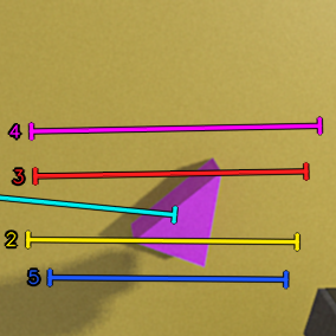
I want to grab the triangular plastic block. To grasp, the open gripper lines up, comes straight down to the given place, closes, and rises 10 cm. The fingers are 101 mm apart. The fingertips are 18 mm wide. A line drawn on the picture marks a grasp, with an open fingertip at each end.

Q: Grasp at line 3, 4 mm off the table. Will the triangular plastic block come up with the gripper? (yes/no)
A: yes
